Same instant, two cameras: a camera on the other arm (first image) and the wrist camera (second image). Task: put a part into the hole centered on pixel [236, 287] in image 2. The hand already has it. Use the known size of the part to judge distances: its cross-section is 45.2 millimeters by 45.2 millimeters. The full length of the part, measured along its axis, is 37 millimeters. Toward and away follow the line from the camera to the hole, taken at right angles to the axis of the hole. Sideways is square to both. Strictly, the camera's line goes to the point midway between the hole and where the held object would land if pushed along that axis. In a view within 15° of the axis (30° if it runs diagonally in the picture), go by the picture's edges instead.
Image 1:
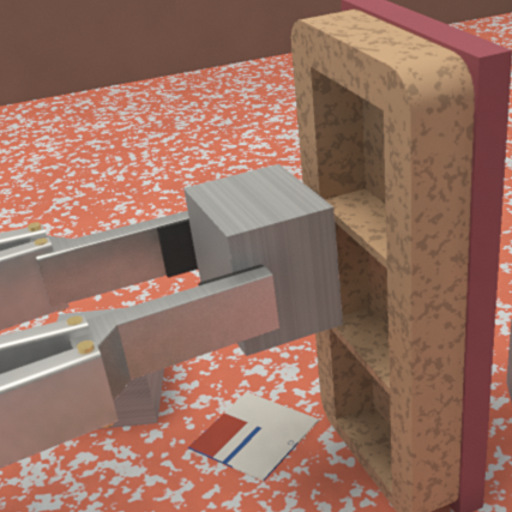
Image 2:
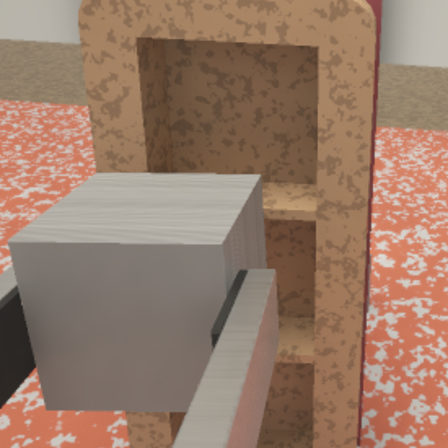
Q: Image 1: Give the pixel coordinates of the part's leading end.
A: [310, 242]
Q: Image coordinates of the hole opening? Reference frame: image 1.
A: [354, 297]
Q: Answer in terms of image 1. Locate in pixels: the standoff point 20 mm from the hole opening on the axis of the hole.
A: [305, 313]
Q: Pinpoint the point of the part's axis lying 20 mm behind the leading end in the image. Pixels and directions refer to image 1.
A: [259, 257]
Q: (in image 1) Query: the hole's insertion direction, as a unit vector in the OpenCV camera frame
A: [0.90, -0.29, 0.33]
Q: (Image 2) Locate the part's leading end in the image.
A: [187, 245]
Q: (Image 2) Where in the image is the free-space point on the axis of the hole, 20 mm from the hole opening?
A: [217, 329]
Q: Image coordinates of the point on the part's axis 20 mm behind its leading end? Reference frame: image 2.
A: [159, 287]
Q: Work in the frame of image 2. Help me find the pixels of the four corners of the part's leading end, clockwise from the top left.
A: [97, 172], [261, 174], [270, 313], [119, 311]
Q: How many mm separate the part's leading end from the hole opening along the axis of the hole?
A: 11.3 mm
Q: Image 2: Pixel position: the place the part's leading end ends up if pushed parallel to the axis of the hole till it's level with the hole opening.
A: [200, 226]
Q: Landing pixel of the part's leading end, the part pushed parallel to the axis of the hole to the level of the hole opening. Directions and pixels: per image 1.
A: [338, 234]
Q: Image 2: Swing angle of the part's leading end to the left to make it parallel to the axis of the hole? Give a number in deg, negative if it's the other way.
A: 0
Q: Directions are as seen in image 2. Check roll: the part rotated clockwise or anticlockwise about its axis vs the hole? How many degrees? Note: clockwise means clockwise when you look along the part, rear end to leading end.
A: 2° anticlockwise
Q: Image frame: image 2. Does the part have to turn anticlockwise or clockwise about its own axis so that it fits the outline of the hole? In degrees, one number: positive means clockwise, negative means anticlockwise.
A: 2
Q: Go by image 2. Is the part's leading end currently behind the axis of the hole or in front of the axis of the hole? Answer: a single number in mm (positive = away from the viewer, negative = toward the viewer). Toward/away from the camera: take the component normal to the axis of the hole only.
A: -14.3
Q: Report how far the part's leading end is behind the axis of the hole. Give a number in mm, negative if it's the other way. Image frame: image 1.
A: -3.1
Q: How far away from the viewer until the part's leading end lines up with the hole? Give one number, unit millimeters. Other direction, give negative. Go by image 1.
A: 3.1
